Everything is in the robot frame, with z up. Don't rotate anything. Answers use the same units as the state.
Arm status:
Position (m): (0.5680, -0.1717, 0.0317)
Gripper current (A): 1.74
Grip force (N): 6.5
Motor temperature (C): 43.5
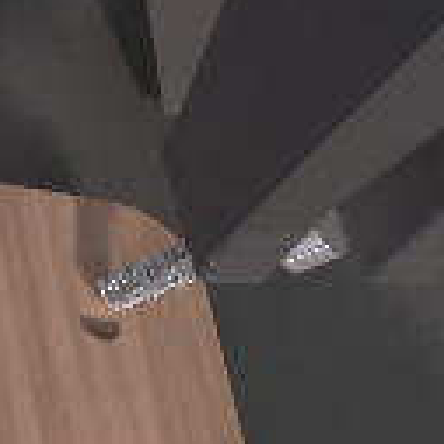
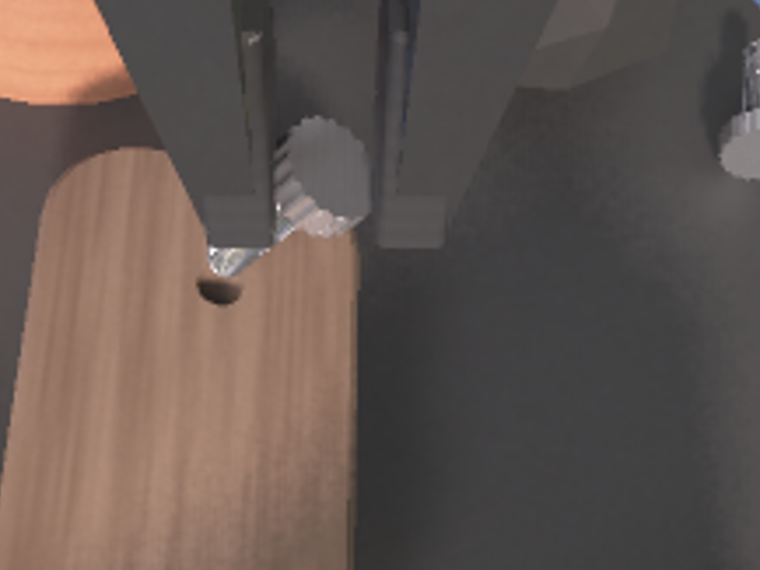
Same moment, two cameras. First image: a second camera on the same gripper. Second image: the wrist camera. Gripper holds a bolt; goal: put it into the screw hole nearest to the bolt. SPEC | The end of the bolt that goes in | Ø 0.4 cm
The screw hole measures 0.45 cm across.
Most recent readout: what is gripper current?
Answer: 1.74 A
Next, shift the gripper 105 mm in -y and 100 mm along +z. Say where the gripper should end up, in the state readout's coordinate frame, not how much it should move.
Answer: (0.5680, -0.2767, 0.1317)
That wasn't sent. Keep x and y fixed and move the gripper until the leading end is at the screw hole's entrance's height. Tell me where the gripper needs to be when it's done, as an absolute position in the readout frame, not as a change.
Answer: (0.5680, -0.1717, 0.0297)
